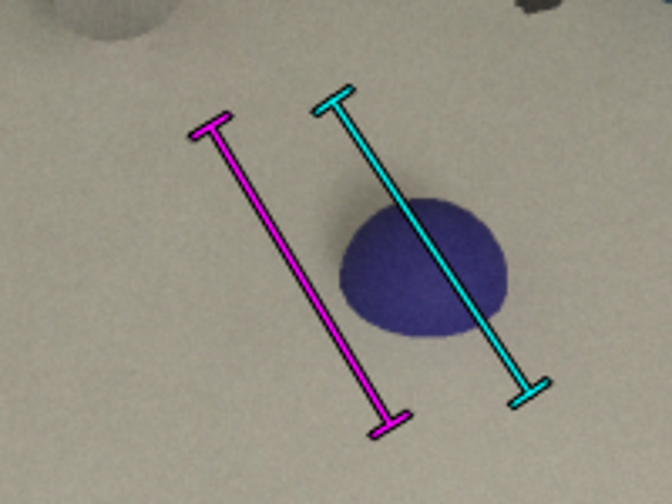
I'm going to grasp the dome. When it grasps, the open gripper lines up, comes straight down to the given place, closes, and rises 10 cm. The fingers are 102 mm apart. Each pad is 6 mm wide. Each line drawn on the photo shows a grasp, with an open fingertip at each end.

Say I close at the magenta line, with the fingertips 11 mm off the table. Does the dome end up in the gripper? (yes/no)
no
